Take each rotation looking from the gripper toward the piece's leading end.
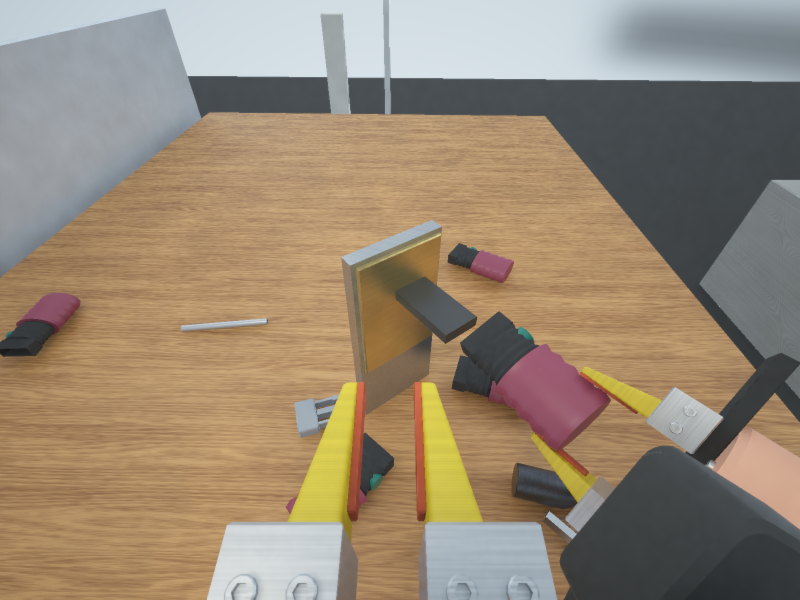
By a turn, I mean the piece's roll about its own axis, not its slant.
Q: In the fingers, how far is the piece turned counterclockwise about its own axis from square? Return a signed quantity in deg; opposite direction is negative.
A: -26
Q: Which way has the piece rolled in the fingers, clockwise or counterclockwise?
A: Clockwise
